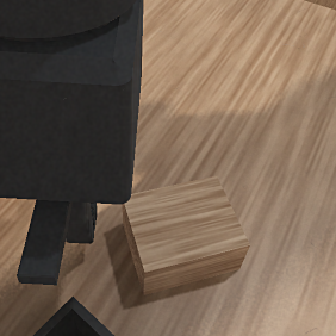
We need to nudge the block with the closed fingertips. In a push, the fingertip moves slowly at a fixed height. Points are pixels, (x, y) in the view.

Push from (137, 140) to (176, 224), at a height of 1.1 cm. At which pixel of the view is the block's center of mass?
(181, 233)

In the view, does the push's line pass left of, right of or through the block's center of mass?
Through it

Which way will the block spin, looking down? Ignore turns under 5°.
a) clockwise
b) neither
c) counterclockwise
b
